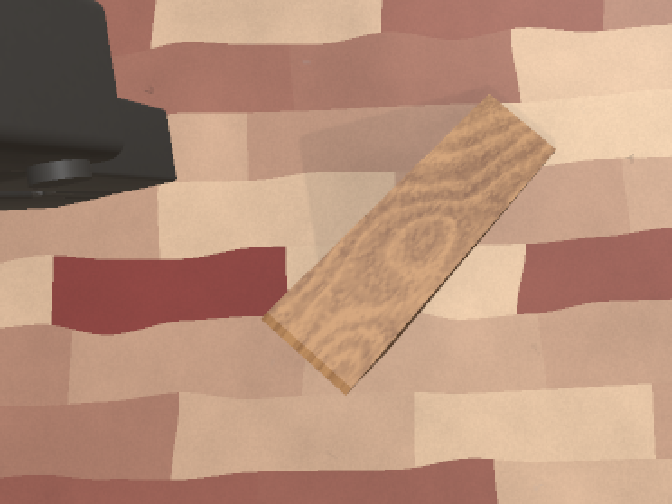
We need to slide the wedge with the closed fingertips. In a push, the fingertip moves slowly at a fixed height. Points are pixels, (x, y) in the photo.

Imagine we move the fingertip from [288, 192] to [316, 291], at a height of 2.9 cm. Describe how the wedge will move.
It slides, and turns counterclockwise by about 20° (seen from above).
